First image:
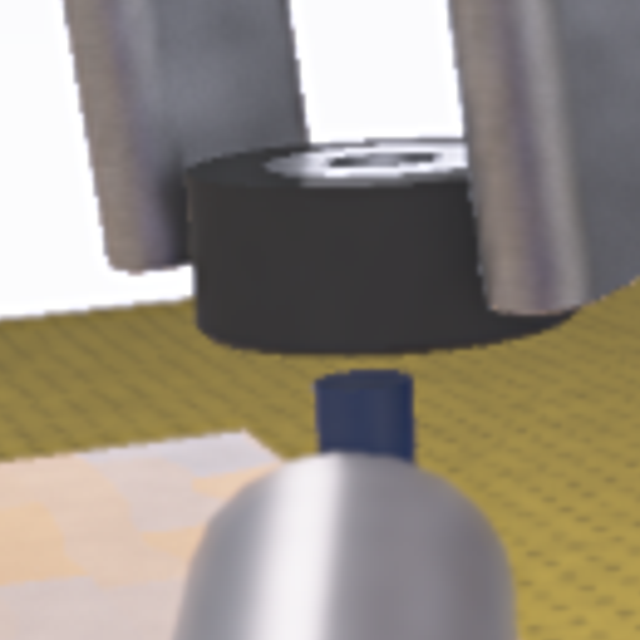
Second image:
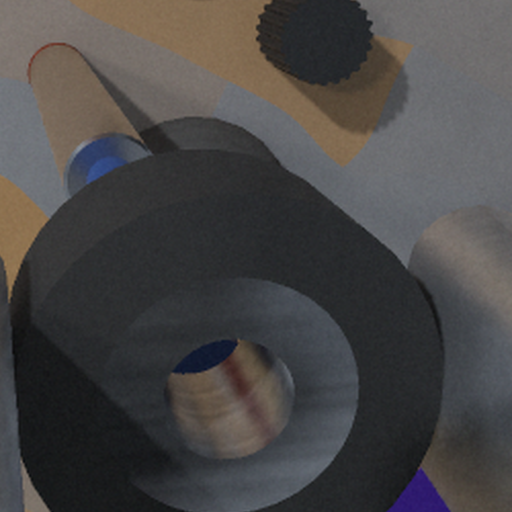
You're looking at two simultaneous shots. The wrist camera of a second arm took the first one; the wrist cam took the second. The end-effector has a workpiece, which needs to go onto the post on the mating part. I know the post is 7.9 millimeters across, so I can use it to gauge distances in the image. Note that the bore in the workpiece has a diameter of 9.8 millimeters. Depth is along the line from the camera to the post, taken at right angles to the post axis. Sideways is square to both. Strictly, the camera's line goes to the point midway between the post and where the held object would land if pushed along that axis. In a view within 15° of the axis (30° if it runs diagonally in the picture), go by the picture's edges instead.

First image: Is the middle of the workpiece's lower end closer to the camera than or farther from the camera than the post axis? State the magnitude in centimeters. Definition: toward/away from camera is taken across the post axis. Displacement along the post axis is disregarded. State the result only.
farther, 0.70 cm
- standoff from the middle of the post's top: 0.34 cm
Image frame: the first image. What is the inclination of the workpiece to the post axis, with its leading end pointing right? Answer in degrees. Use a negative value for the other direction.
0
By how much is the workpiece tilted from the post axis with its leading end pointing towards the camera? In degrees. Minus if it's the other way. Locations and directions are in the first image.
0
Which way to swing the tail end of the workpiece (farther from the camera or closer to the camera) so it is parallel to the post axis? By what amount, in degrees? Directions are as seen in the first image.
0°
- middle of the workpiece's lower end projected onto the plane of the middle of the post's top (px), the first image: (393, 359)
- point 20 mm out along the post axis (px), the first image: (348, 130)
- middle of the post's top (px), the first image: (363, 379)
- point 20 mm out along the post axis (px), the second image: (276, 508)
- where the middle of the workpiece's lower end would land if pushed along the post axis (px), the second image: (180, 307)
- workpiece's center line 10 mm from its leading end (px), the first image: (384, 199)
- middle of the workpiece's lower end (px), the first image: (391, 319)
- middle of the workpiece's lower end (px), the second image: (188, 323)
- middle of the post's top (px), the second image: (209, 375)
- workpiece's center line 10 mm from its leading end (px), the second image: (217, 378)
